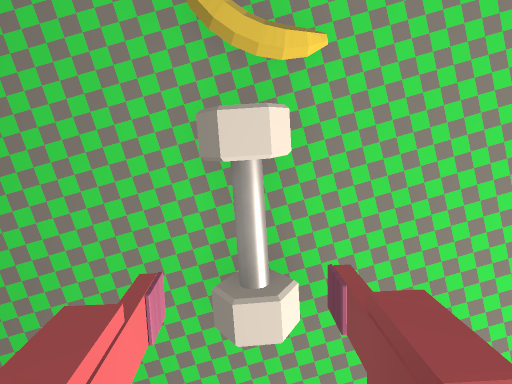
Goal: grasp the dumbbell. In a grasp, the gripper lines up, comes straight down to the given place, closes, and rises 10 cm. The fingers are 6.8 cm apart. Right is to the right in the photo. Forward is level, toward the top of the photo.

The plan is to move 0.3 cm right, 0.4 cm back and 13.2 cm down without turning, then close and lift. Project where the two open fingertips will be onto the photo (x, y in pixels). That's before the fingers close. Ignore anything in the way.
(203, 226) and (292, 222)

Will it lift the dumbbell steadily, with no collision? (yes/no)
no
